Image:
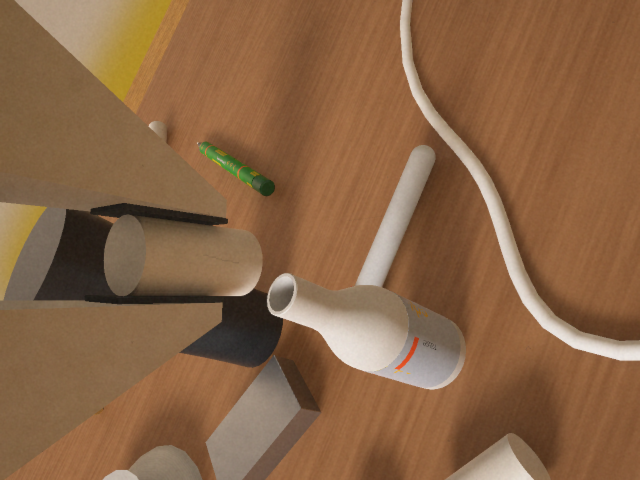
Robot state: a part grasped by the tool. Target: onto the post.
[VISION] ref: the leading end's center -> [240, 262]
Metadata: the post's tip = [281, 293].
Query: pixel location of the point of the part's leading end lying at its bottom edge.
[233, 294]
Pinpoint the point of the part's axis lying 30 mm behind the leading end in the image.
[129, 255]
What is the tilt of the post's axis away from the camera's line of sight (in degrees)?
52°
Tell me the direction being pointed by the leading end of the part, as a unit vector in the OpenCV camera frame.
[0.64, 0.09, 0.76]
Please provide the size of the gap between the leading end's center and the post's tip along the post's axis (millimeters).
15.6 mm
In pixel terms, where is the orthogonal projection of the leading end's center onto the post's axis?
[235, 276]
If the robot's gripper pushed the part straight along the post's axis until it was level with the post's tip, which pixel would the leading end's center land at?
[285, 281]
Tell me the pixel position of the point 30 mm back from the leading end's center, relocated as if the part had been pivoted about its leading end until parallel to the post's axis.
[129, 217]
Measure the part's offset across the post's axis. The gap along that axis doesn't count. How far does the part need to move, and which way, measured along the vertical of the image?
3.6 mm toward the bottom
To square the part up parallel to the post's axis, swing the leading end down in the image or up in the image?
Down
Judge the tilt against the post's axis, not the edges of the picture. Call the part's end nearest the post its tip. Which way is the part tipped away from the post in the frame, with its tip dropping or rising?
rising
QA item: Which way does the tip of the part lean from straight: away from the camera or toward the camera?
The tip leans 10° away from the camera.
